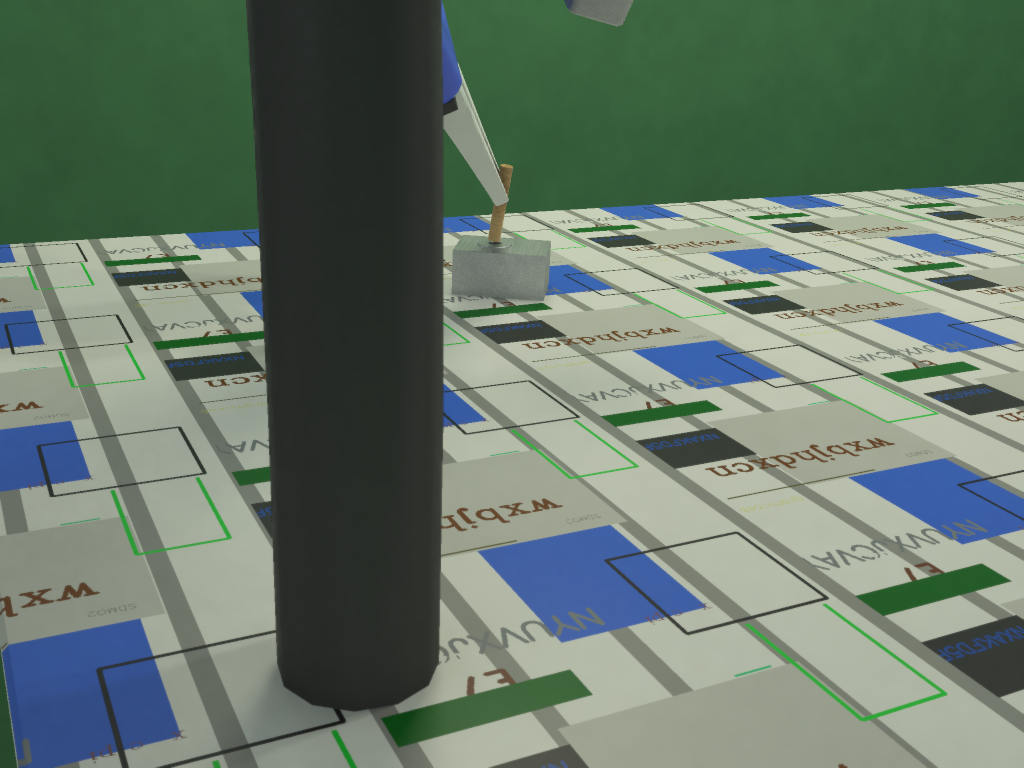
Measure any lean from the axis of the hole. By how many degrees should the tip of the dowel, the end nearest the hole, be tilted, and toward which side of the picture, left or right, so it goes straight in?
7° to the right
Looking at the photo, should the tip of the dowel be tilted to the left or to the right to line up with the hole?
To the right.
